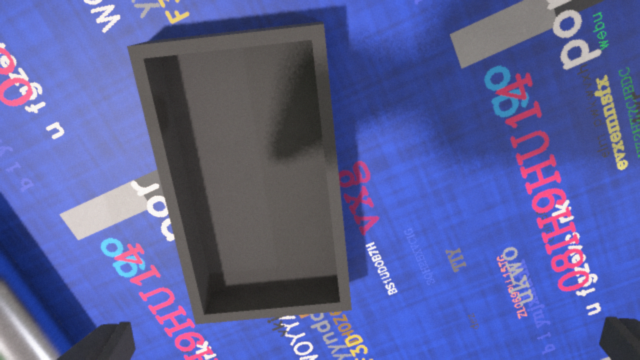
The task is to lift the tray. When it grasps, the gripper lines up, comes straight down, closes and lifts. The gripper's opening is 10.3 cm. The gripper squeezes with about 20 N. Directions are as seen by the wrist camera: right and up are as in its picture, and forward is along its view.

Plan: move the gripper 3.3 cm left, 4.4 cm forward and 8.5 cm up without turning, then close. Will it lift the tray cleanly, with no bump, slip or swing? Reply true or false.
false

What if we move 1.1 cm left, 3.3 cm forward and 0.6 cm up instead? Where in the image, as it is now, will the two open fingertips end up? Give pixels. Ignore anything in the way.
(140, 278) and (496, 274)

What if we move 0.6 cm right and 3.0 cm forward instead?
(195, 300) and (558, 296)
